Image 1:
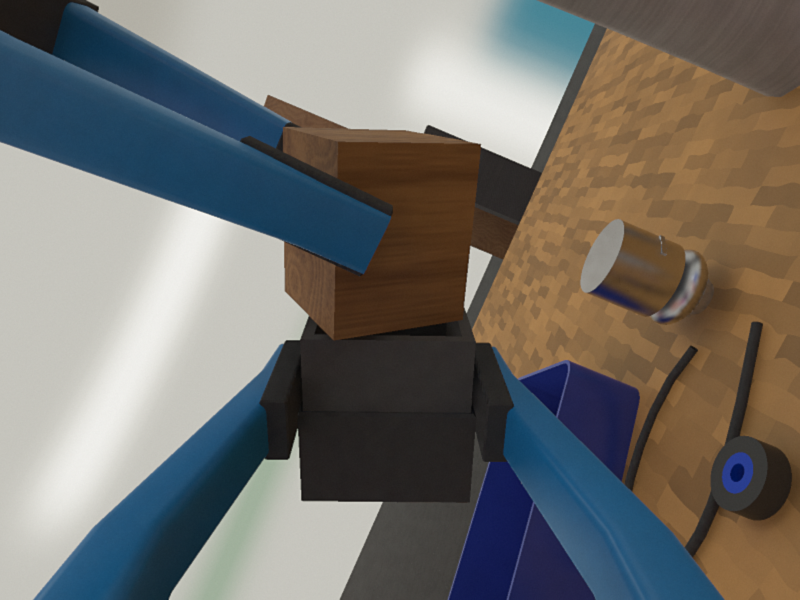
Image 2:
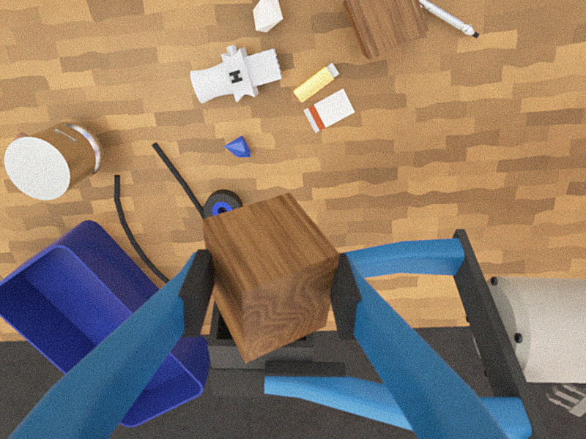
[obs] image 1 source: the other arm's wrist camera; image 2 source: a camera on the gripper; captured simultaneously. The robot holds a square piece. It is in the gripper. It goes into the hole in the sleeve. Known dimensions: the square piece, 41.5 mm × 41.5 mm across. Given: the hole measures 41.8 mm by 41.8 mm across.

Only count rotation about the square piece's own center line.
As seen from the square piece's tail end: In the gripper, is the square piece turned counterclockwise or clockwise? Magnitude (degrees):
Counterclockwise, 28°
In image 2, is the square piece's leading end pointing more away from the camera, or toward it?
Away
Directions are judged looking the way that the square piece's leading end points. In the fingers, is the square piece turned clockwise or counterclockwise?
Counterclockwise
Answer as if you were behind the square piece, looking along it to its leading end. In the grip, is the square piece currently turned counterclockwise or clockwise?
Counterclockwise
